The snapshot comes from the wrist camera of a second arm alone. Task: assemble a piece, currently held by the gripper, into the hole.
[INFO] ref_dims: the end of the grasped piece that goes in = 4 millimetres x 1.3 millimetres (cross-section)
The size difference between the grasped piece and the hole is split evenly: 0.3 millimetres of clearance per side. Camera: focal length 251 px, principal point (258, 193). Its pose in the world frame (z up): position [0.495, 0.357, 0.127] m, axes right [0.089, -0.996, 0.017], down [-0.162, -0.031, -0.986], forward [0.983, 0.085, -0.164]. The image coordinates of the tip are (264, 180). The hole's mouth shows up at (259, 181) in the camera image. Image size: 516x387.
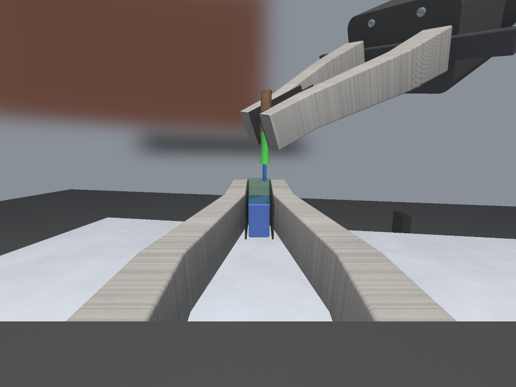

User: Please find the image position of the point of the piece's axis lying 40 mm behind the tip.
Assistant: (265, 107)
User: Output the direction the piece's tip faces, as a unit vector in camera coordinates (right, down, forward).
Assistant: [-0.02, 0.98, 0.21]
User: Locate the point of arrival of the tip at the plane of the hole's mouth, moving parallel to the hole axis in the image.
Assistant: (264, 181)
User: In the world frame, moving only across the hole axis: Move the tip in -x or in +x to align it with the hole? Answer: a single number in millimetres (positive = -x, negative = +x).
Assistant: +0.4
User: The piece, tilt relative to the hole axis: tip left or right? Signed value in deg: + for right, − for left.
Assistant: -1
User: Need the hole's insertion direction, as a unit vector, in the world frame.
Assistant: [0.18, 0.00, -0.98]
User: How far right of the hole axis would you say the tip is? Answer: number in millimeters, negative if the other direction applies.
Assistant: +3.0
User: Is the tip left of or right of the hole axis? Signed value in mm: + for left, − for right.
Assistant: -3.0
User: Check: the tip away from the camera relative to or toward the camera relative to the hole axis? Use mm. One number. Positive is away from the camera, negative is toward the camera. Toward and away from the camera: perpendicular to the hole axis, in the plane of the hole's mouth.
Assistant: +0.2
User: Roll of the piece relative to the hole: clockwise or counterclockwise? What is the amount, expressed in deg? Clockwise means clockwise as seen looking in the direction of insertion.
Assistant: Hard to tell from this view: probably between 38 degrees clockwise and 29 degrees counterclockwise. A closer look or another angle would help.
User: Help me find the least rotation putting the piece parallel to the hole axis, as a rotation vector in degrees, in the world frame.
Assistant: [0, -8, 0]
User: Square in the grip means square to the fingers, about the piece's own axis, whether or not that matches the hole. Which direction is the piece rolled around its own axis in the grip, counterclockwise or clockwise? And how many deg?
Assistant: Hard to tell from this view: probably between 63 degrees clockwise and 4 degrees counterclockwise. A closer look or another angle would help.
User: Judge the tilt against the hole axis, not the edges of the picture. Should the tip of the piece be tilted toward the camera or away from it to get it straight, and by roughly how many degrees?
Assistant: Away from the camera, 8°
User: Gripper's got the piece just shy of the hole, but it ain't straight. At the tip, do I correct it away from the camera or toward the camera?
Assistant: Away
